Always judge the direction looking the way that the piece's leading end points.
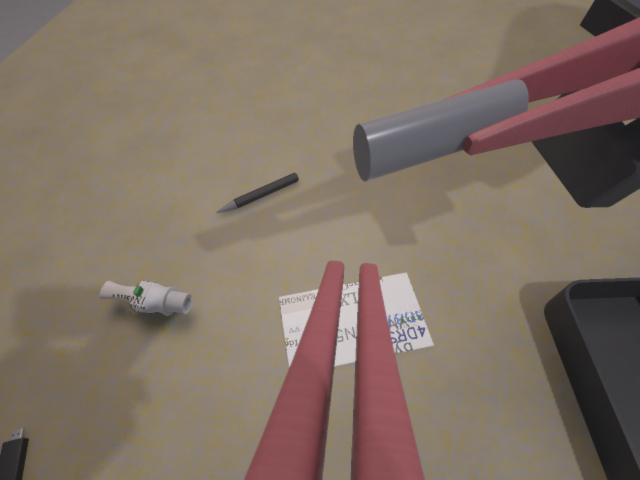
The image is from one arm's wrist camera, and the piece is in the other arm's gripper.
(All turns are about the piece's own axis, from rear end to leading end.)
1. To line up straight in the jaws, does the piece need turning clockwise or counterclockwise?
counterclockwise

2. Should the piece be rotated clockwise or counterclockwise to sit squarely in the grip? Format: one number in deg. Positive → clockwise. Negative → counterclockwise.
-15
